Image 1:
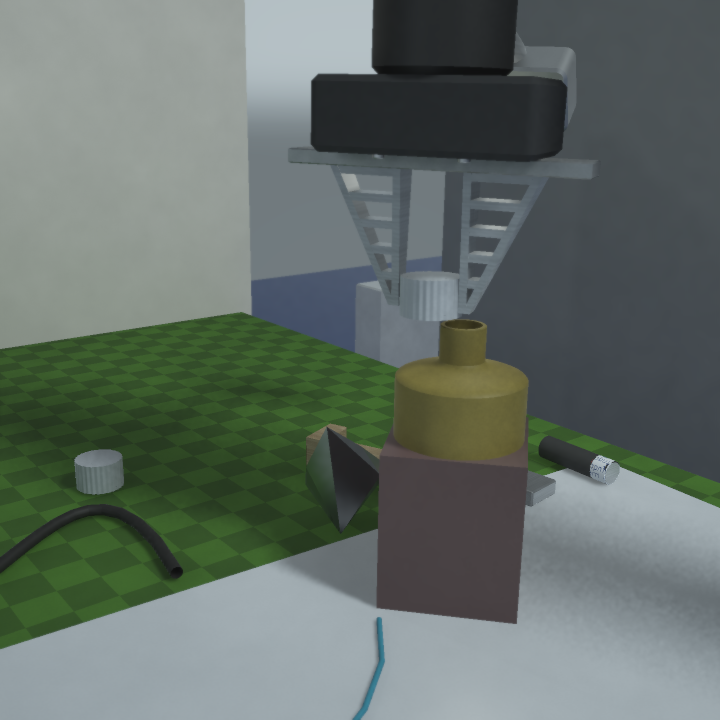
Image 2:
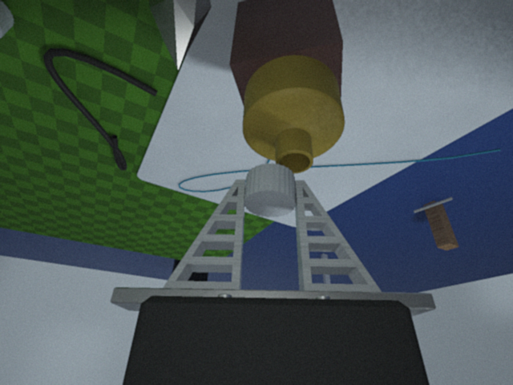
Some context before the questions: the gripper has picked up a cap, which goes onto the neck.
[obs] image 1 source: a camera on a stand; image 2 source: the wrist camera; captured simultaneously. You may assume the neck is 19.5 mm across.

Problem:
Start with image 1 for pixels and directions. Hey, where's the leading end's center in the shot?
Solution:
(430, 314)

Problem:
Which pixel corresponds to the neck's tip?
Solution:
(463, 324)

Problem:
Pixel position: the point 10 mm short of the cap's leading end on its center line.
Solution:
(431, 290)

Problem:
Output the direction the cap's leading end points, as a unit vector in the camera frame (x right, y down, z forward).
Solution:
[0.00, 0.97, 0.25]

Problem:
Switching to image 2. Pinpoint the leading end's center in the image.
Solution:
(270, 178)

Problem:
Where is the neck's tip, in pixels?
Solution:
(294, 163)

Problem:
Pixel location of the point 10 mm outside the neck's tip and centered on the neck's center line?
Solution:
(295, 179)

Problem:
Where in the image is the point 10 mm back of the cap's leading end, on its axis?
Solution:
(269, 194)

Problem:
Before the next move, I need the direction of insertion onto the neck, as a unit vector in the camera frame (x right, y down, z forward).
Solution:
[0.03, -0.85, 0.53]

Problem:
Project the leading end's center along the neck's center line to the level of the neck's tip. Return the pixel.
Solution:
(270, 171)

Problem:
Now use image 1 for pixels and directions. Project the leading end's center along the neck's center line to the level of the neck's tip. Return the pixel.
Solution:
(430, 325)

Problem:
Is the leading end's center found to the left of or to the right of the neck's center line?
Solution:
Left

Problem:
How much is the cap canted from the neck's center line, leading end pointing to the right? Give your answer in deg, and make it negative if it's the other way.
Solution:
+1

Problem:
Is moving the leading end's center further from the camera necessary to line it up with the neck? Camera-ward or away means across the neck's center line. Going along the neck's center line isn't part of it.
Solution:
Yes

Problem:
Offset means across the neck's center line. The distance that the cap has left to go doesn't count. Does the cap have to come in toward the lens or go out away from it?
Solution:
out

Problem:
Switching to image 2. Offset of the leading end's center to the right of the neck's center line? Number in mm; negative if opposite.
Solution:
-12.7

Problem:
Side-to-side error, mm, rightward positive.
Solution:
-12.7 mm
